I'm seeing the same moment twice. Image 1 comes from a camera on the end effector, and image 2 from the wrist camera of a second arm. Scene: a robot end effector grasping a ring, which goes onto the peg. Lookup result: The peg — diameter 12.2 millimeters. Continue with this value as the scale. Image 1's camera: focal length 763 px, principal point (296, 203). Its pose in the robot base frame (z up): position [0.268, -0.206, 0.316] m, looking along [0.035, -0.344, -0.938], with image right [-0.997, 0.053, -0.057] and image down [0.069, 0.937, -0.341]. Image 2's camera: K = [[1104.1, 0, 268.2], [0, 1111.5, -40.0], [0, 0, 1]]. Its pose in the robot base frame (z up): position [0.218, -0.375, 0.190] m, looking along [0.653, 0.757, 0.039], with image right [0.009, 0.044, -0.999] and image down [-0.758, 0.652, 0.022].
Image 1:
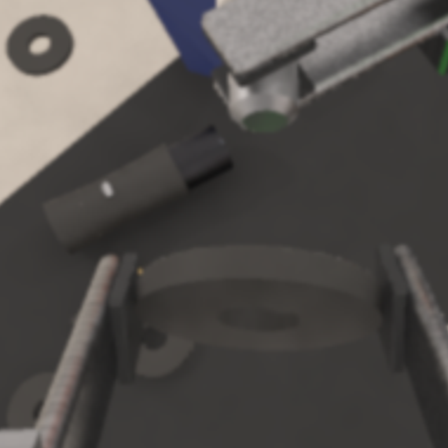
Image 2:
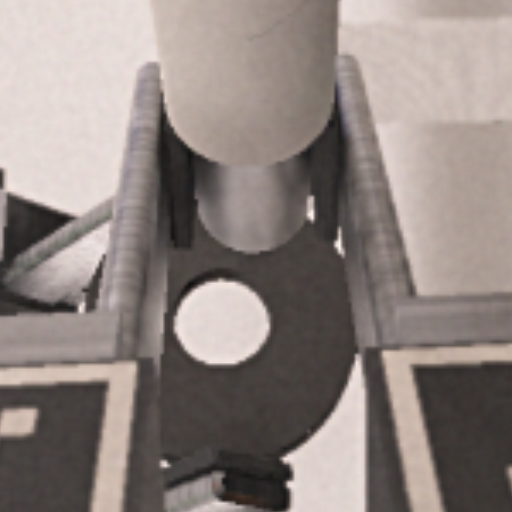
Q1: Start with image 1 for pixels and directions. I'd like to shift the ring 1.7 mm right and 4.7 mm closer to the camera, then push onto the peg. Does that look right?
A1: Not yet. That move goes the wrong way. Swing the ring's back end 5° right and 3° farther from the camera, pivoting on its leading end. Move the ring 1.7 mm right and 4.7 mm farther from the camera. Then push it straight on.
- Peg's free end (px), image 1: (265, 121)
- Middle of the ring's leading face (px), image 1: (260, 289)
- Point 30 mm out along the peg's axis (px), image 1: (271, 288)
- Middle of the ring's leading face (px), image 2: (222, 315)
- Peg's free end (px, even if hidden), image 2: (254, 208)
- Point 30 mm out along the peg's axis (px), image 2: (258, 320)
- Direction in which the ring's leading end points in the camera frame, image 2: [0.04, -0.59, -0.80]
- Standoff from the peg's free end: 31.5 mm
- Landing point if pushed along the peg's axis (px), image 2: (210, 198)
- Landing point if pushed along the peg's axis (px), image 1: (254, 108)
